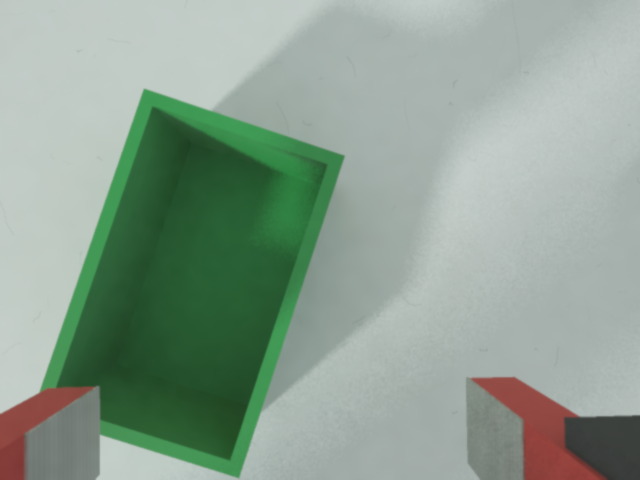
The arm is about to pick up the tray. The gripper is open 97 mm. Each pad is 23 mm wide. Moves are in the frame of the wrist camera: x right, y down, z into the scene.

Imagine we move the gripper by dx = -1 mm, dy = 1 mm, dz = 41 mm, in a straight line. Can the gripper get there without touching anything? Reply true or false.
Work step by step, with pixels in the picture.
Path of the gripper's tip: [285, 424] to [290, 380]
Height above the table: 59 mm to 18 mm
After 10 mm, a finger hits the tray at [115, 424].
Answer: false

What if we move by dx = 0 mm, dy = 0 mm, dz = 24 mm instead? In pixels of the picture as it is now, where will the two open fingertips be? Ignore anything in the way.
[137, 398] and [442, 390]

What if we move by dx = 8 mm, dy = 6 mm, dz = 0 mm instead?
[131, 453] and [497, 442]

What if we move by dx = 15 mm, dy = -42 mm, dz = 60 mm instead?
[211, 258] and [454, 255]
